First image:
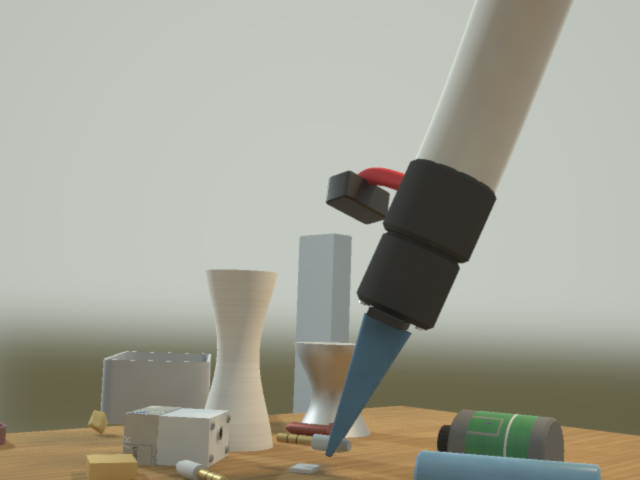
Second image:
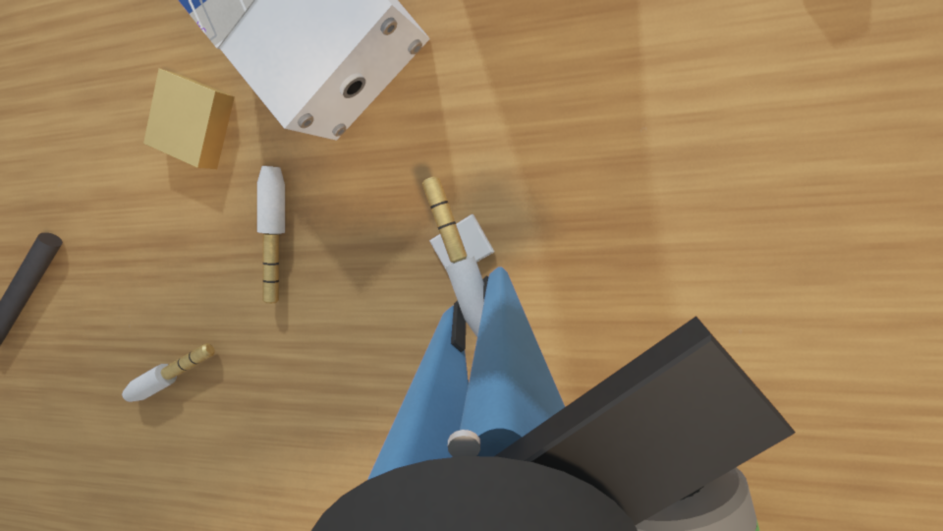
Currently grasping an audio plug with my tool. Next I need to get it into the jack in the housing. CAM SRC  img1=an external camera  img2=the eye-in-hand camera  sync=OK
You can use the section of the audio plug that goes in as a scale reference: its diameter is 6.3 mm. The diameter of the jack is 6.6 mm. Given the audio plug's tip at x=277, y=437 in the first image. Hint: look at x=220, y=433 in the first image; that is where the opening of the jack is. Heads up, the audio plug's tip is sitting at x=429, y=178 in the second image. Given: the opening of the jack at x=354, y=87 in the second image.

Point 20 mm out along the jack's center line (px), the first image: x=248, y=434
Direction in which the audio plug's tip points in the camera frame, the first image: [-0.88, 0.01, 0.48]
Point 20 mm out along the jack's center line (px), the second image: x=390, y=131
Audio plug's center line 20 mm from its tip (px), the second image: x=449, y=233
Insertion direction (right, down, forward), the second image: [-0.63, -0.77, 0.06]
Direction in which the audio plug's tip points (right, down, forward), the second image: [-0.34, -0.94, -0.05]
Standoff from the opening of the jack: 41.2 mm
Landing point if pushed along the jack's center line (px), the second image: x=355, y=88
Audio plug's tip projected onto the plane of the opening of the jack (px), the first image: x=220, y=434
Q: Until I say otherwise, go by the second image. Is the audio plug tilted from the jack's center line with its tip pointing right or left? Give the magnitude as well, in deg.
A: 20 degrees right
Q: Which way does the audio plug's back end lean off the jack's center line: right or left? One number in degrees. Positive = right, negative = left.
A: -20
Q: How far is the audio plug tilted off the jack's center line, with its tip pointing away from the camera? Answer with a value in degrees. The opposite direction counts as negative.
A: -5
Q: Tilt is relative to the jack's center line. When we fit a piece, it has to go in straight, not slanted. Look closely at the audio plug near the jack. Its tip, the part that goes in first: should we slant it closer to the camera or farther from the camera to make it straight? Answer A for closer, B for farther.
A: B
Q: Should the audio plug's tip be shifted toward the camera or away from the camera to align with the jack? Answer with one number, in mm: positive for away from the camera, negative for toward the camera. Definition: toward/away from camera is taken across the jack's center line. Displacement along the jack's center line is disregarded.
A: -0.6
